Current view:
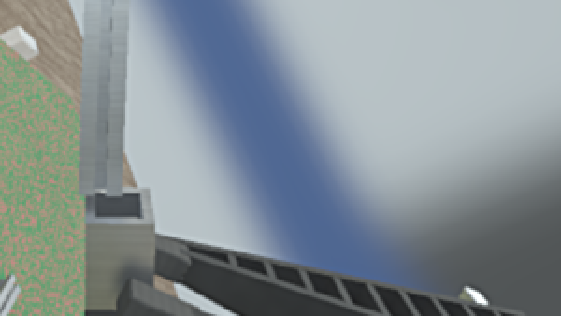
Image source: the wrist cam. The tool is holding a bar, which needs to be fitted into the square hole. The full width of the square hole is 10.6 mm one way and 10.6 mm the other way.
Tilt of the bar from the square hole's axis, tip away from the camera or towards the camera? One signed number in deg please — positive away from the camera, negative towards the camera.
-3
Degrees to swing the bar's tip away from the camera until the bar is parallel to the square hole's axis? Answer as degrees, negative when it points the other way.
3
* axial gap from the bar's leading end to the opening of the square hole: 2.1 mm
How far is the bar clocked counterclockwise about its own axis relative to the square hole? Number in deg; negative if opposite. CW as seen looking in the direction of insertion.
0
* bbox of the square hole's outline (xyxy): [95, 192, 143, 218]
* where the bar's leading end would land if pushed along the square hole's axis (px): (99, 193)
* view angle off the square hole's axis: 59 degrees
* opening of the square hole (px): (118, 204)
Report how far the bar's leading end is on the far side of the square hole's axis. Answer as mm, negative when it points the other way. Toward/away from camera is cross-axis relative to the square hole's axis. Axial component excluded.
4.5
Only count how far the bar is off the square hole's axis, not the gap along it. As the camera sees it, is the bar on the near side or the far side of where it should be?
the far side
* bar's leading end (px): (99, 185)
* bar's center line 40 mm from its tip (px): (105, 18)
